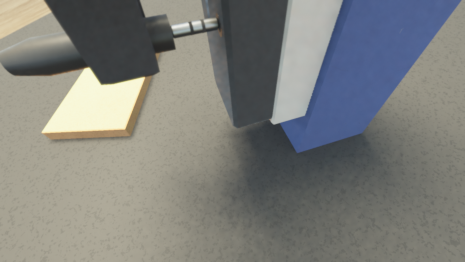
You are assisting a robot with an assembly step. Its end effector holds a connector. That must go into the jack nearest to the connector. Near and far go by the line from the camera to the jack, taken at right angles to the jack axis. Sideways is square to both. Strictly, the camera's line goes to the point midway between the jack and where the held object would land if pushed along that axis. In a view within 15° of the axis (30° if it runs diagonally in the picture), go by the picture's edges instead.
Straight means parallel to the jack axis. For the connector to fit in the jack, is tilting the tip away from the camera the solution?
No
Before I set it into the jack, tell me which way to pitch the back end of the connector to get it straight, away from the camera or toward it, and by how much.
Away from the camera by 5°
